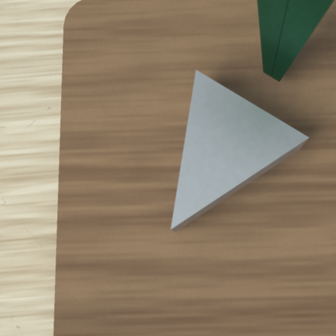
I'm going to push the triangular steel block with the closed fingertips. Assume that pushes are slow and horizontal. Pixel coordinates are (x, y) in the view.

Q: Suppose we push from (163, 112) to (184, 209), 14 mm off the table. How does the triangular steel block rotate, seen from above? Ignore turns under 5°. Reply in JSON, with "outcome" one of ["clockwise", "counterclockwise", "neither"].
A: {"outcome": "counterclockwise"}
